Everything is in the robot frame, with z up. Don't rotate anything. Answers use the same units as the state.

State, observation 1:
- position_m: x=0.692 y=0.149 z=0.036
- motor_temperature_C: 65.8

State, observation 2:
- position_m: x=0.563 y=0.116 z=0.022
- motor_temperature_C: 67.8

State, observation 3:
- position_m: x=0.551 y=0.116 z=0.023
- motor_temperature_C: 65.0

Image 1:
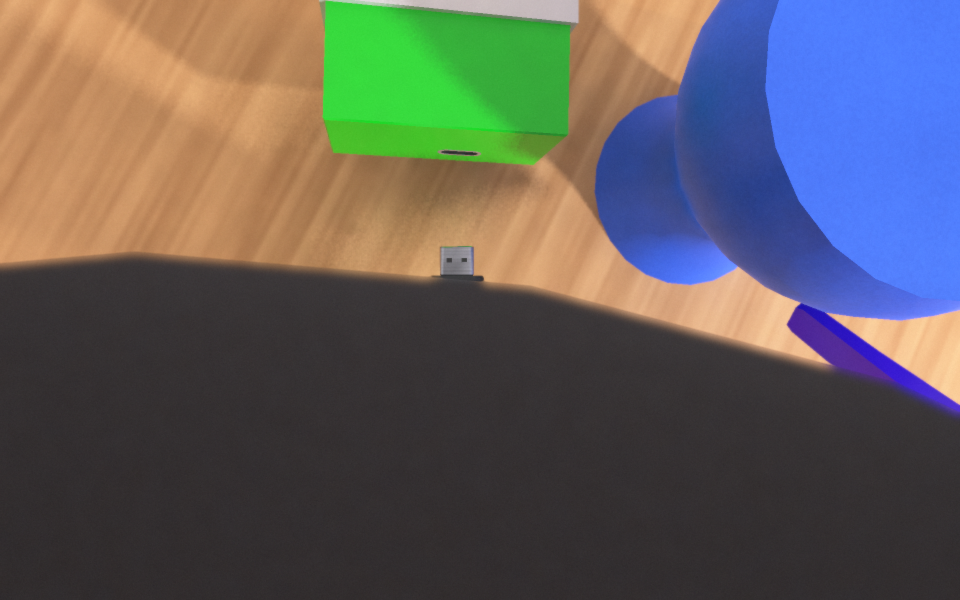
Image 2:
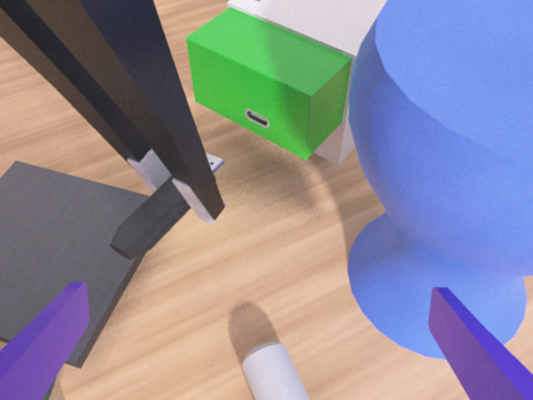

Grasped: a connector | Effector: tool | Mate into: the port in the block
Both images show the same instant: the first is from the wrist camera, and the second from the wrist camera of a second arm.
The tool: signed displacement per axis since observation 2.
x=-0.012 y=0.000 z=0.001
